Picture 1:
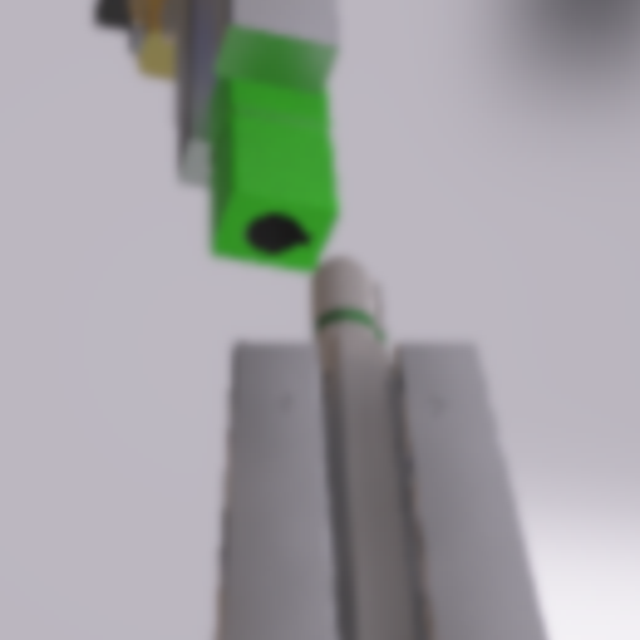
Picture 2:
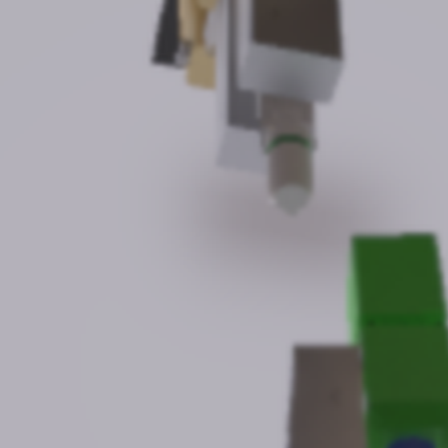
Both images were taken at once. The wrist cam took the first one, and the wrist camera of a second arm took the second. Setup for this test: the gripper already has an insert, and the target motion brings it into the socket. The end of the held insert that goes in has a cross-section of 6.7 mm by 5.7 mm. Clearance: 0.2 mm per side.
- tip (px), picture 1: (339, 272)
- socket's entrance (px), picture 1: (274, 234)
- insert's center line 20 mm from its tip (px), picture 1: (352, 443)
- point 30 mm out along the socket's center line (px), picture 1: (286, 467)
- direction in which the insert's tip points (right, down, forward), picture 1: [0.00, -0.75, 0.66]
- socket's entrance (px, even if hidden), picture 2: (390, 270)
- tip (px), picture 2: (291, 198)
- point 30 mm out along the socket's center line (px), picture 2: (371, 102)
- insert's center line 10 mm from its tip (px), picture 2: (289, 144)
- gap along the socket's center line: 15 mm
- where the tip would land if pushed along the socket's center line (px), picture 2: (295, 286)
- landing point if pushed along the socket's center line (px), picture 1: (329, 164)
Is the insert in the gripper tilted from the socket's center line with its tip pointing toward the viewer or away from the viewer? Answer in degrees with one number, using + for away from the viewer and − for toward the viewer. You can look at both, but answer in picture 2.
+1
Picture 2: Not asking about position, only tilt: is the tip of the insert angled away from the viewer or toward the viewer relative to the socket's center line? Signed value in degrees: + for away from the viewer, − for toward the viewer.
+1
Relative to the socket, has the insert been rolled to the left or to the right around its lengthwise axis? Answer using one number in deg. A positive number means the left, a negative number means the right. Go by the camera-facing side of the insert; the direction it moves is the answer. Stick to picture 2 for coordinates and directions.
+4
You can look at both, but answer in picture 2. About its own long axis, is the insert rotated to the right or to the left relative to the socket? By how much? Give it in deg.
4° left
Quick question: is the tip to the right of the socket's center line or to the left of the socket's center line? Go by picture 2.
left
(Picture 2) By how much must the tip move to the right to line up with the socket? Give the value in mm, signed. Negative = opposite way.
+11
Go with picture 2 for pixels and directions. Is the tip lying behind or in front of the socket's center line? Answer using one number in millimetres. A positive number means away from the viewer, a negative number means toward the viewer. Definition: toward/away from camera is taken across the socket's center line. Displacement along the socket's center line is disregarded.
+1
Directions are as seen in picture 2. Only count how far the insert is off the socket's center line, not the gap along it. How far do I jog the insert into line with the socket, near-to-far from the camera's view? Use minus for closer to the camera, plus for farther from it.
-1 mm
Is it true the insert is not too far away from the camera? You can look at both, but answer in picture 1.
Yes
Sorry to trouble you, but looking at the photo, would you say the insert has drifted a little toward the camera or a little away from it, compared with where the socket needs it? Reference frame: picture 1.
toward
